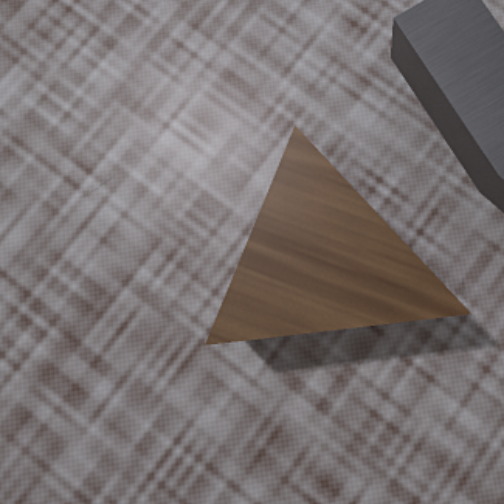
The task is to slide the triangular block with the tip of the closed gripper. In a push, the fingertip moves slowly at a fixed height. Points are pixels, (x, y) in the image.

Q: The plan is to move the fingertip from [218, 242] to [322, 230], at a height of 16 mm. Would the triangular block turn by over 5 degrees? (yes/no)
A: yes
